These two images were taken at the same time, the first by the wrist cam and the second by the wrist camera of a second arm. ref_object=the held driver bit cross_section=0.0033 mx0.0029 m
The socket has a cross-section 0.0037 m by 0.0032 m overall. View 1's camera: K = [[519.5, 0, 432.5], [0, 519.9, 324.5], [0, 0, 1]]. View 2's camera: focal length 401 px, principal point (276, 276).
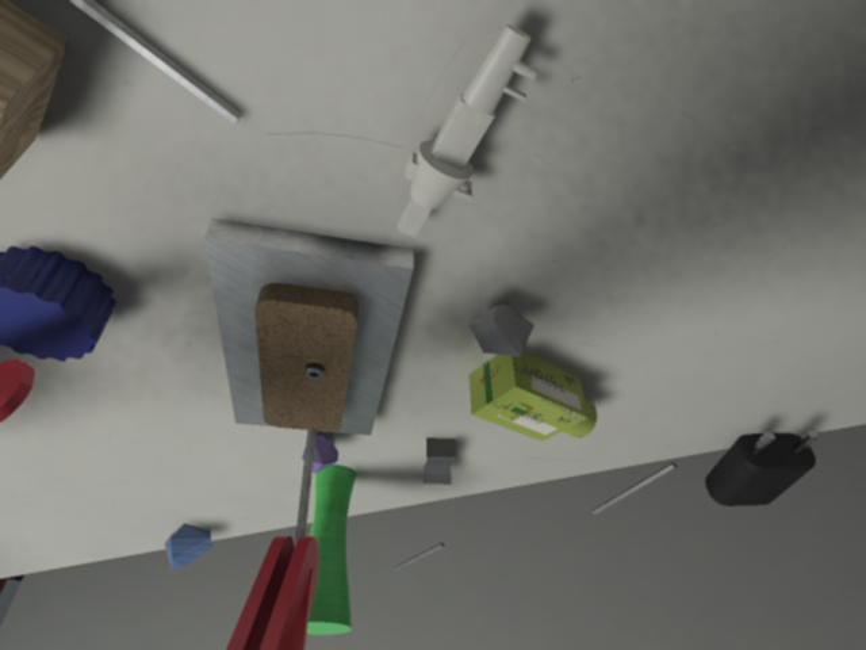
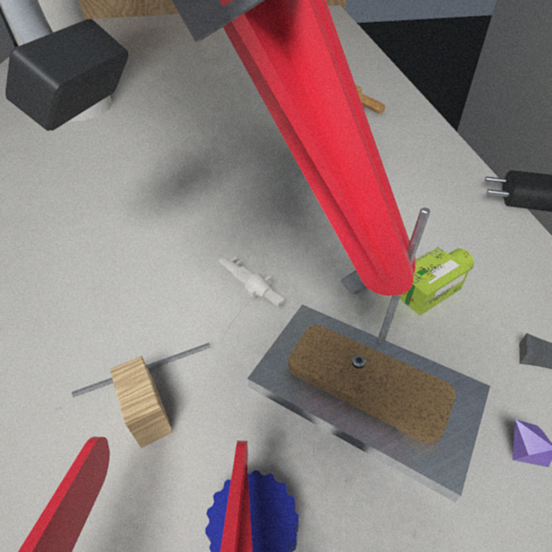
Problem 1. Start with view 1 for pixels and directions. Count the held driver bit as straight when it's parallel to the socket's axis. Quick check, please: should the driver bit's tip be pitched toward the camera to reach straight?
No
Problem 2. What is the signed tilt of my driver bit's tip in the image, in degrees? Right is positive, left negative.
-2°
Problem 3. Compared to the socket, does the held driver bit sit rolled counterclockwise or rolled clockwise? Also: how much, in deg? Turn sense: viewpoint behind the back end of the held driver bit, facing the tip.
Hard to tell from this view: somewhere between 27° clockwise and 8° counterclockwise. I'd look again from closer, or from another side.
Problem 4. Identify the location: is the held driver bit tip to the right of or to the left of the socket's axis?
Right
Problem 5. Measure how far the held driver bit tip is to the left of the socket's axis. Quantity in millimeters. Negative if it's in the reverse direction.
-2.3
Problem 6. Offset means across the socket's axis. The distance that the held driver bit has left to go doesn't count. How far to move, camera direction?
7.3 mm toward the camera.
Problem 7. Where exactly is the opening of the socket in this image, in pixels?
(313, 374)
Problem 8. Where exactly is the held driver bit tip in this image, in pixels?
(312, 429)
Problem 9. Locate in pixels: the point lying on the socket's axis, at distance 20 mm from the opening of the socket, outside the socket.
(305, 427)
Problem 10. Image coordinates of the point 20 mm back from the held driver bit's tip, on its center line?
(305, 489)
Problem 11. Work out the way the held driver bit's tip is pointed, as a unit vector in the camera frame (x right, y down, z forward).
[-0.04, -0.80, 0.60]
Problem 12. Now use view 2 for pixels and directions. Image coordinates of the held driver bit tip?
(379, 343)
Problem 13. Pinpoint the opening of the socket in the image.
(359, 360)
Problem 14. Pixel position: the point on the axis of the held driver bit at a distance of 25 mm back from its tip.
(392, 308)
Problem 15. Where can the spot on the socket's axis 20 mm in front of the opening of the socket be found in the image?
(364, 335)
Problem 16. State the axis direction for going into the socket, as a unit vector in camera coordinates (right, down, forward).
[0.03, 0.71, 0.71]
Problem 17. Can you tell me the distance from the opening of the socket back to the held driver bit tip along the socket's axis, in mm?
16.6
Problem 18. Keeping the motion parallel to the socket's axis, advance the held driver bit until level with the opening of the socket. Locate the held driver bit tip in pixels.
(374, 363)
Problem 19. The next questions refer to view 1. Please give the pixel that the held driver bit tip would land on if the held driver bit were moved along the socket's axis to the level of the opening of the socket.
(318, 386)
